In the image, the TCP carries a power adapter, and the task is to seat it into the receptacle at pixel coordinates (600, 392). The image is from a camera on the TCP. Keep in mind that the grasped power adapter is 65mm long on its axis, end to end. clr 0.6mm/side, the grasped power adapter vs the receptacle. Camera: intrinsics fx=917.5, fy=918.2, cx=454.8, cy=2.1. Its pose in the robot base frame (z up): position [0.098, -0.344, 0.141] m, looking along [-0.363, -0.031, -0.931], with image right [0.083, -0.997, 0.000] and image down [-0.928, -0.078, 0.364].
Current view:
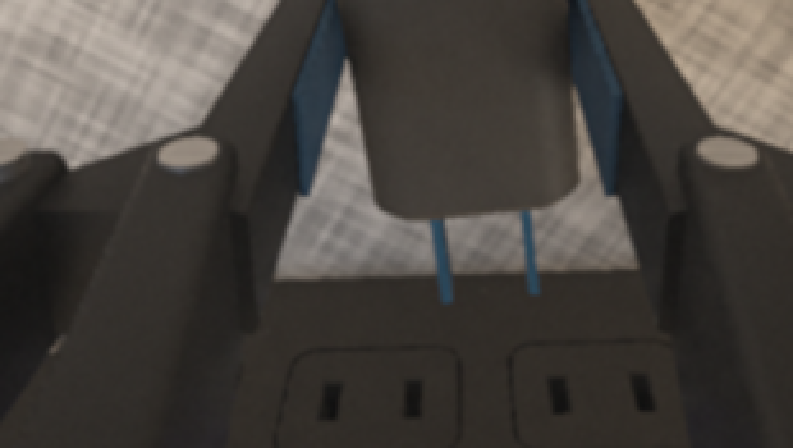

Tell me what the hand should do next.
Tilt the power adapter's back end 4 degrees right and 2 degrees away from the camera, pivoting on its tip. Move the power adapter 16.6 mm right and 0.8 mm toward the camera. Then guide it straight in.
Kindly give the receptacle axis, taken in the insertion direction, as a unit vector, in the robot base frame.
[-0.99, -0.12, 0.00]
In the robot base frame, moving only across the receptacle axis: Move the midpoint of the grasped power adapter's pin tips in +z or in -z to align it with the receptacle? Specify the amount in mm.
+z, 2.3 mm
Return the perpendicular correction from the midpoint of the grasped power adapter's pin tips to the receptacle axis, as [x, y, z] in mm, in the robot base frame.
[2.0, -16.3, 2.3]
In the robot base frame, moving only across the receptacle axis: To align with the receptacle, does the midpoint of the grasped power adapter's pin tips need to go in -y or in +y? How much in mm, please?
-y, 16.3 mm
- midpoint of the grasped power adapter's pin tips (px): (490, 286)
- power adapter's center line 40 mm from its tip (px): (459, 44)
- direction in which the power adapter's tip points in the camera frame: [0.12, 0.91, 0.39]
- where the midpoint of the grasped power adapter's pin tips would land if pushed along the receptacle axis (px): (493, 384)
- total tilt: 5 degrees
